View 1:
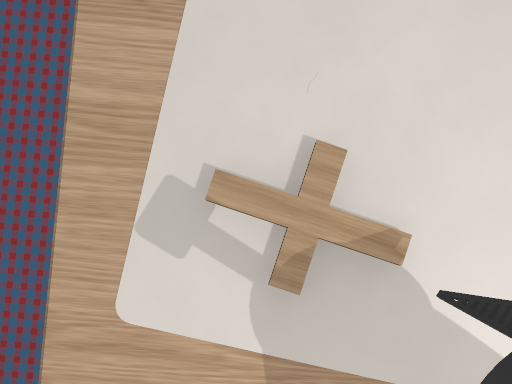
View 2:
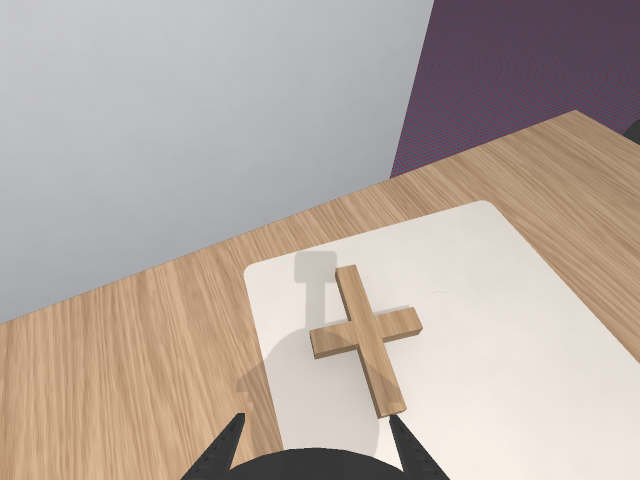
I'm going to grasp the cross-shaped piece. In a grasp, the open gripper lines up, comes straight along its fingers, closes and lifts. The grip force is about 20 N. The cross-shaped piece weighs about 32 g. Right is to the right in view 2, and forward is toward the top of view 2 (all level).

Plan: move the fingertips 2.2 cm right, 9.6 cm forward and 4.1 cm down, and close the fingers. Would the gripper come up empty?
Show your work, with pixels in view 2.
Open fingertips: (302, 279) and (391, 280)
Their height above the table: 4.9 cm
Way in: clear.
Between the pads: nothing. They close 4.5 cm to the side of it.
Answer: Yes

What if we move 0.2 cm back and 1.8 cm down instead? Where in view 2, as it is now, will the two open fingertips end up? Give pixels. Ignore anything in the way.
(251, 425) and (383, 427)

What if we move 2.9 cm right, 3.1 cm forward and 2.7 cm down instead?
(309, 363) and (421, 364)
